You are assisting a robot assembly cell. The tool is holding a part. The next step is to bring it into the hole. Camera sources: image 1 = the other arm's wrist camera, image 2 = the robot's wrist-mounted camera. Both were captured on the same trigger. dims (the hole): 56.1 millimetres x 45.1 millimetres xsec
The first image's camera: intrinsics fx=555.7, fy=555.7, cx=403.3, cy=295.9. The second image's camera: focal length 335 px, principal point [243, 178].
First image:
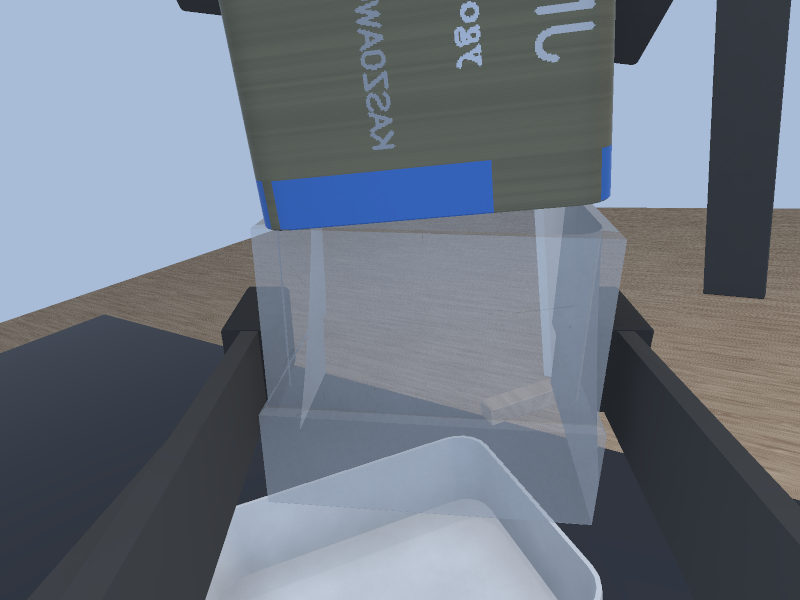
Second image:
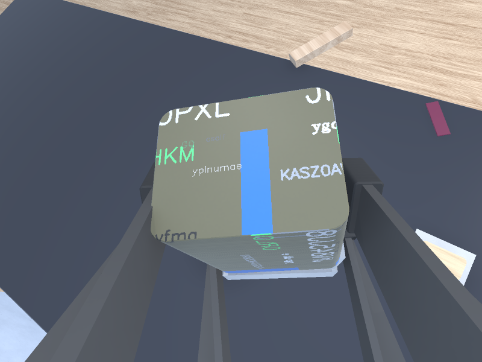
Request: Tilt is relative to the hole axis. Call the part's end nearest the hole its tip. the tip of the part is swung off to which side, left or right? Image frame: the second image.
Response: right
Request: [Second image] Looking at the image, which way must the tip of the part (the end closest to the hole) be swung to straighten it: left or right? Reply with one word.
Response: left
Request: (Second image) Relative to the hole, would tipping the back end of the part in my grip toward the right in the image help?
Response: Yes
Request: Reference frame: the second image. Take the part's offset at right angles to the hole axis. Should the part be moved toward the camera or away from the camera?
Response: away from the camera
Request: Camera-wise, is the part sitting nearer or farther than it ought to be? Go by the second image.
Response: nearer
